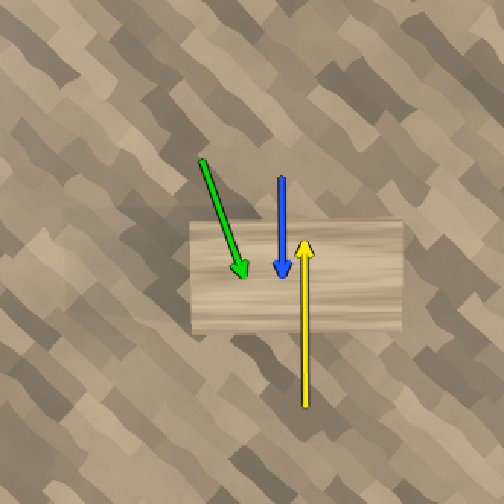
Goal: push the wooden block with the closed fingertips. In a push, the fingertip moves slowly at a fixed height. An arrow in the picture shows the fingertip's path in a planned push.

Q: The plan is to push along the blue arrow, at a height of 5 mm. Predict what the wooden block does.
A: It slides along with almost no turn.
